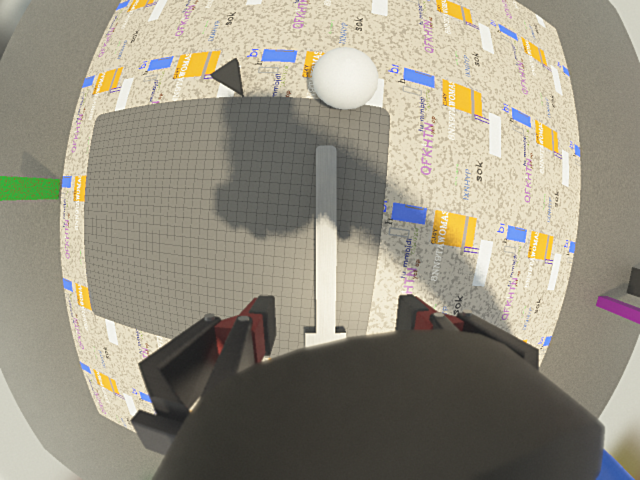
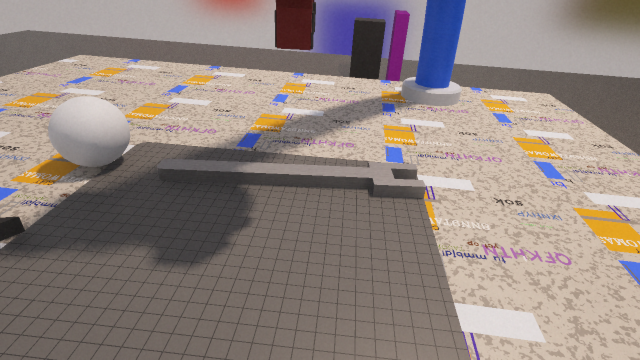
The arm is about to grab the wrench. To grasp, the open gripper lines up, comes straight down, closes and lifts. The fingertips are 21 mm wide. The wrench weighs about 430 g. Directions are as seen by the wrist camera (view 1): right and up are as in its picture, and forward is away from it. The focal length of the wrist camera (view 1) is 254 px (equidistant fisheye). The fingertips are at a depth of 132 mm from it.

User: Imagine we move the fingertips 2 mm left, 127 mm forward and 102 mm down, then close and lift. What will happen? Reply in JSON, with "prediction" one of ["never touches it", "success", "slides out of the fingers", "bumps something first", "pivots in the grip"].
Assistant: {"prediction": "pivots in the grip"}

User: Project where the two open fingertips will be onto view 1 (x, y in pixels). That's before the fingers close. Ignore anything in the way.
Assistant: (296, 368) and (355, 367)

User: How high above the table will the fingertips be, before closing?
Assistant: 5 mm

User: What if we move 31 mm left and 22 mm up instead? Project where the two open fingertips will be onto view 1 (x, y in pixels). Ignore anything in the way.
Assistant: (219, 275) and (340, 277)

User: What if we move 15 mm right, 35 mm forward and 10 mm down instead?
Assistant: (306, 315) and (400, 313)

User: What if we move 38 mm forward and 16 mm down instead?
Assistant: (285, 322) and (379, 321)

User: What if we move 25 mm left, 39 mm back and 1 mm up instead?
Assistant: (201, 336) and (363, 342)

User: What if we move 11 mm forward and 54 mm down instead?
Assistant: (282, 389) and (384, 386)

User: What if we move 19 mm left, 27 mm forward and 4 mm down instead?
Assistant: (254, 308) and (355, 309)

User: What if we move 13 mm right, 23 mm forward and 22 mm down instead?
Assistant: (303, 339) and (403, 335)

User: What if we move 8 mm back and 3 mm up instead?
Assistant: (272, 316) and (401, 314)
